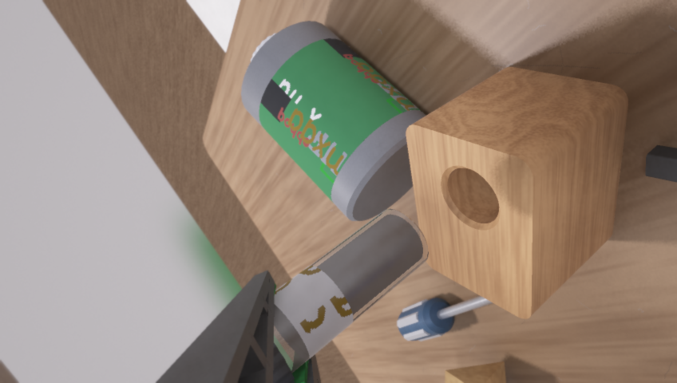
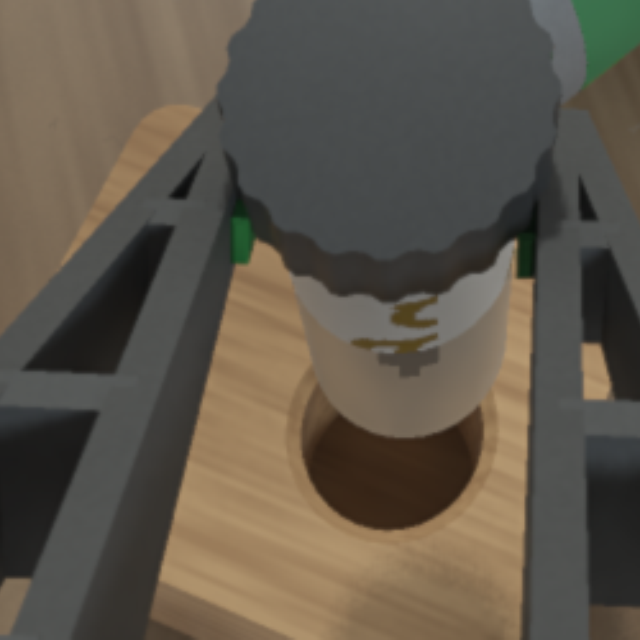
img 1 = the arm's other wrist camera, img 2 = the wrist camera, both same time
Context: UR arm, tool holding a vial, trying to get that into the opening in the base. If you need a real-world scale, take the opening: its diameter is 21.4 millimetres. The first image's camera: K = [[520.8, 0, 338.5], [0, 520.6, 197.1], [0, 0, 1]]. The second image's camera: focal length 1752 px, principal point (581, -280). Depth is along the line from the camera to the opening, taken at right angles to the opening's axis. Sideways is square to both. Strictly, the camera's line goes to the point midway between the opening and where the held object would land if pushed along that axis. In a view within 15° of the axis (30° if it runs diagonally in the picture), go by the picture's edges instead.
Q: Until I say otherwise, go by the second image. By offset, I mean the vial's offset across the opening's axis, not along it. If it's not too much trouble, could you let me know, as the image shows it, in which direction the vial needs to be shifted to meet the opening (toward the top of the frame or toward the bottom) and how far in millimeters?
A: Toward the bottom of the frame, 3.6 mm
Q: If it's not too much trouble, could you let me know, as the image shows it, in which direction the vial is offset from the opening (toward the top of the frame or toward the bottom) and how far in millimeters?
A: Toward the top of the frame, 3.6 mm
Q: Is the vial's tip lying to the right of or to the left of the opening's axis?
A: right
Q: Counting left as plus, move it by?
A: 1.2 mm
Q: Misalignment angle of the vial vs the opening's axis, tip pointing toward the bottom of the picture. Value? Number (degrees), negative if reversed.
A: 0.9
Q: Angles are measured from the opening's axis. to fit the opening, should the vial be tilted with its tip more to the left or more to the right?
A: left
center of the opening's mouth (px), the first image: (469, 198)
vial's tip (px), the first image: (406, 234)
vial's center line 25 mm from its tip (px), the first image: (347, 280)
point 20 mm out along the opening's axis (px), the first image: (428, 228)
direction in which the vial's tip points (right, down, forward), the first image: [0.75, -0.51, 0.42]
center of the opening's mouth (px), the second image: (392, 428)
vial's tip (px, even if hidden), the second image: (408, 337)
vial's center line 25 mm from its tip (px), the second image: (403, 261)
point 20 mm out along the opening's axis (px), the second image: (394, 387)
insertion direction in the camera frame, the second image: [-0.10, 0.56, 0.82]
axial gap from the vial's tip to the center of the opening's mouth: 26.3 mm
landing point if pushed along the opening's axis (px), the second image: (405, 396)
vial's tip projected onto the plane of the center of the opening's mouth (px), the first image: (460, 194)
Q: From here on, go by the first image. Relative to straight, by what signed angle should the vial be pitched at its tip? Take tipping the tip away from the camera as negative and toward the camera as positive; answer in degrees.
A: -1.8°
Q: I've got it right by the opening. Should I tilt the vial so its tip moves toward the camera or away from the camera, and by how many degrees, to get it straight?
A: Tip away from the camera, 1.8°
